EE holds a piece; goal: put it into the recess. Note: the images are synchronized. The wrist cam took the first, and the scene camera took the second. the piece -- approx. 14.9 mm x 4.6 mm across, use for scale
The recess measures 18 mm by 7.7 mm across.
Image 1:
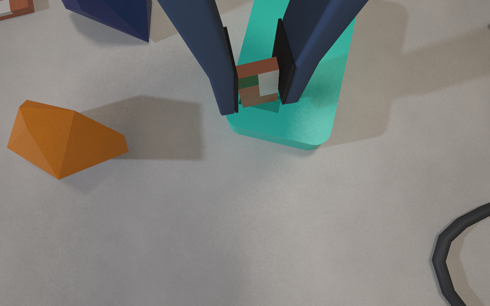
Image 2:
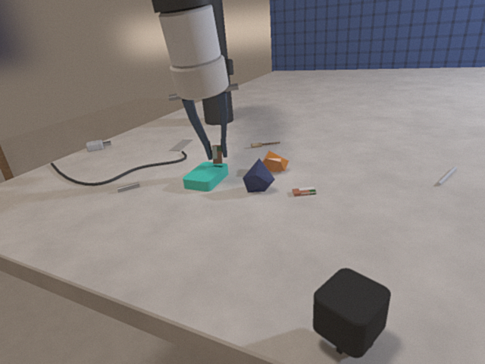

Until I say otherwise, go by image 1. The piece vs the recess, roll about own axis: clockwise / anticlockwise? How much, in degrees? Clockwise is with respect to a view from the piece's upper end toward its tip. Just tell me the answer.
Anticlockwise, 25.6°
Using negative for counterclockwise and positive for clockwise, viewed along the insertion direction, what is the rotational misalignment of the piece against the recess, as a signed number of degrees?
-25.6°
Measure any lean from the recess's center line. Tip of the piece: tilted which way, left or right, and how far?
3.4° to the right
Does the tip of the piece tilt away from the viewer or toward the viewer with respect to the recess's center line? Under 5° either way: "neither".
neither
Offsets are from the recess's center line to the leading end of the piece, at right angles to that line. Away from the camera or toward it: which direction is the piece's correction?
Away from the camera.
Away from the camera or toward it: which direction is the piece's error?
Toward the camera.
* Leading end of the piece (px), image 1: [258, 99]
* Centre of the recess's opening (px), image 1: [260, 100]
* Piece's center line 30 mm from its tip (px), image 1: [255, 68]
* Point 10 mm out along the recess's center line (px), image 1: [260, 92]
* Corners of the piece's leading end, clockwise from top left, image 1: [240, 97], [274, 90], [277, 100], [243, 107]
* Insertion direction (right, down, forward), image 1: [0.02, 0.13, 0.99]
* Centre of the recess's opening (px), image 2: [217, 166]
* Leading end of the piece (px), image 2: [217, 163]
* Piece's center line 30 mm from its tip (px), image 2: [216, 145]
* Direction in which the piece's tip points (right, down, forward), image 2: [0.02, 0.88, 0.47]
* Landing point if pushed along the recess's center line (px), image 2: [218, 165]
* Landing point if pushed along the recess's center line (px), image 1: [258, 102]
